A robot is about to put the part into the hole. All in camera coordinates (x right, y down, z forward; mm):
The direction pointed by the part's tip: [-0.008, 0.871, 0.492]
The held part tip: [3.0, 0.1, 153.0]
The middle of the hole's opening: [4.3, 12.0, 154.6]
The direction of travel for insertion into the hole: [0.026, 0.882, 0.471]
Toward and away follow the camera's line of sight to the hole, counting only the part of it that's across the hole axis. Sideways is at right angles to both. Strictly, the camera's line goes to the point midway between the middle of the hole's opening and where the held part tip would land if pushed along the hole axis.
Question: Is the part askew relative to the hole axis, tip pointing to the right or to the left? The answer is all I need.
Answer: Left
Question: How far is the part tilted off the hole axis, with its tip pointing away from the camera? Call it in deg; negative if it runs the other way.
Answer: 1
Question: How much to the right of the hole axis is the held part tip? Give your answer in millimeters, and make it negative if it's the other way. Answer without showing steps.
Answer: -1.0
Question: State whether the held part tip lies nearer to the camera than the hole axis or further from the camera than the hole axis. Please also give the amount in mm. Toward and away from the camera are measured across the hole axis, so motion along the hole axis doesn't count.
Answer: 4.2 mm further
